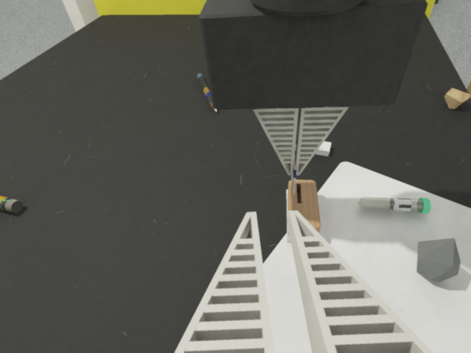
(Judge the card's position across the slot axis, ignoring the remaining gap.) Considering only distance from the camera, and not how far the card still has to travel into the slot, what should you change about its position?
Move it closer to the camera

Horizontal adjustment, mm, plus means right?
6.6 mm
